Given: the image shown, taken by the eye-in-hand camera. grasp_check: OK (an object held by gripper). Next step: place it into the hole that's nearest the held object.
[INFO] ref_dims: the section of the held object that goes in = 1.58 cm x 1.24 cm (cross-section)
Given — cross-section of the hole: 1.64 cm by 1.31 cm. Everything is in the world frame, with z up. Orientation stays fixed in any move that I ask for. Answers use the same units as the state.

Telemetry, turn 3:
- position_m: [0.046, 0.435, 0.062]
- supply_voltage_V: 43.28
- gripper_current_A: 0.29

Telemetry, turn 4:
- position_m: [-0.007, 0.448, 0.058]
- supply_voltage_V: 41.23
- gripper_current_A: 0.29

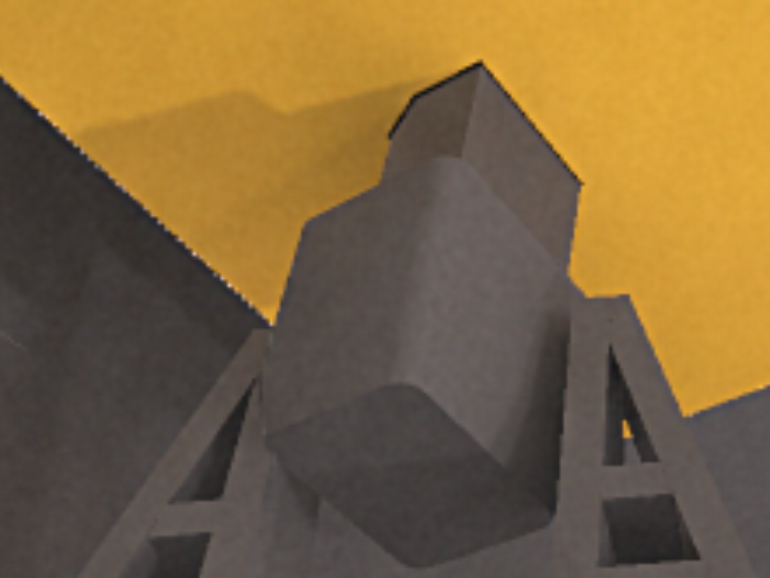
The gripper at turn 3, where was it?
[0.046, 0.435, 0.062]
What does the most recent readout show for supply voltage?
41.23 V
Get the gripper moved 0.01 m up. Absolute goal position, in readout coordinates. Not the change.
[-0.007, 0.448, 0.068]
